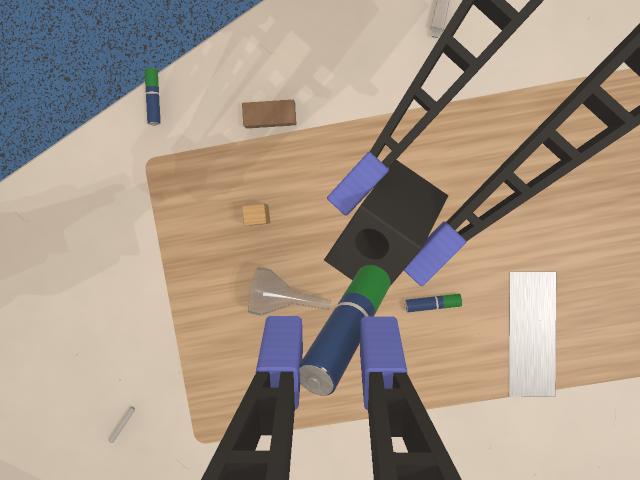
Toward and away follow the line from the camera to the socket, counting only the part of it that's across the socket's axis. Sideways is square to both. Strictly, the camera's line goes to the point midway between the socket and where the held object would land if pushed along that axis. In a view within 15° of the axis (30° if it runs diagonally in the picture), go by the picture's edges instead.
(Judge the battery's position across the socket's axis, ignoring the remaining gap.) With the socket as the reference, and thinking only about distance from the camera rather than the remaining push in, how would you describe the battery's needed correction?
Further from the camera

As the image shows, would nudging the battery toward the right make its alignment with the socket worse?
Yes

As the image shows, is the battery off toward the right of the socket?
Yes
